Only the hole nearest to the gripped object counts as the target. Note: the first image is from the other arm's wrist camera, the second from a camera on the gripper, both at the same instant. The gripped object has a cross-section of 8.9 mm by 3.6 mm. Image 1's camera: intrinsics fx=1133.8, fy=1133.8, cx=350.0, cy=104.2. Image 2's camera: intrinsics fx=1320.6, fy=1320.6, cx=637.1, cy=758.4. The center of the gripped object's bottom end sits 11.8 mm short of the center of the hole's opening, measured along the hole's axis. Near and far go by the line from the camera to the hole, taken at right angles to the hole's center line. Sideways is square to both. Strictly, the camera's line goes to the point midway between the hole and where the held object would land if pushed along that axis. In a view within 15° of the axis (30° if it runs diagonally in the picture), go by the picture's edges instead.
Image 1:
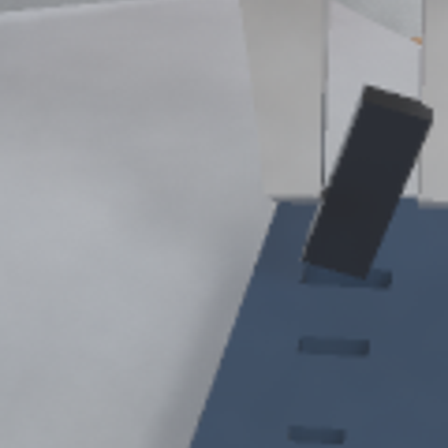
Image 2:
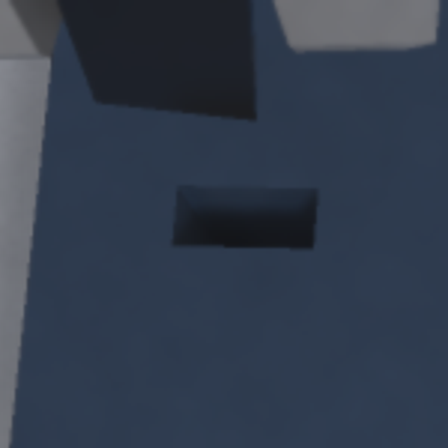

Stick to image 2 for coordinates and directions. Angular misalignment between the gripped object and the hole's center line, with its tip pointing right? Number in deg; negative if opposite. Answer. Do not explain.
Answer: -7

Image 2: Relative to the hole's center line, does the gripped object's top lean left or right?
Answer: Right

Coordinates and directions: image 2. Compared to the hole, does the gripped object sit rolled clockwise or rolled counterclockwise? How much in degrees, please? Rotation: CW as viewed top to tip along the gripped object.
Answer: Counterclockwise, 3°

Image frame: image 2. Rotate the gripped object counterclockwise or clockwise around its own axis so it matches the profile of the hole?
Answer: Clockwise

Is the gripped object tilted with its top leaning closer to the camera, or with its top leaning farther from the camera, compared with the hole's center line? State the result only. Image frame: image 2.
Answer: Closer

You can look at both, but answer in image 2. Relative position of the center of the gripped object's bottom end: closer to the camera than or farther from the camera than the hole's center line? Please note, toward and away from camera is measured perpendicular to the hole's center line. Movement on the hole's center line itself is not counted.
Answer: Farther

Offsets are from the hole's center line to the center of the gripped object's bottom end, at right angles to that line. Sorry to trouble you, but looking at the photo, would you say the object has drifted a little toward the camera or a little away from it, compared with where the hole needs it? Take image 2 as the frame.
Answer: away
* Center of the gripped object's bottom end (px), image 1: (334, 261)
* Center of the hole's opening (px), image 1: (333, 346)
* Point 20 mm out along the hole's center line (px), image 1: (335, 211)
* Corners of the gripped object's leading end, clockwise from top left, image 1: (303, 243), (367, 261), (365, 280), (300, 261)
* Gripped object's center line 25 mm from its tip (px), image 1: (393, 114)
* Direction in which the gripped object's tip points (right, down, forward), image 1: [-0.29, 0.78, 0.55]
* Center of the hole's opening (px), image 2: (245, 217)
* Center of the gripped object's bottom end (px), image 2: (176, 79)
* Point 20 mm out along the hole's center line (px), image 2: (117, 9)
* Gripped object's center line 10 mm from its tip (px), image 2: (161, 5)
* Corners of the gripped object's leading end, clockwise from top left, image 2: (93, 36), (255, 56), (256, 121), (95, 103)
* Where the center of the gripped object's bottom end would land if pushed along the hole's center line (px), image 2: (244, 192)
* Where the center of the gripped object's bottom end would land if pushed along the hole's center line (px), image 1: (333, 339)
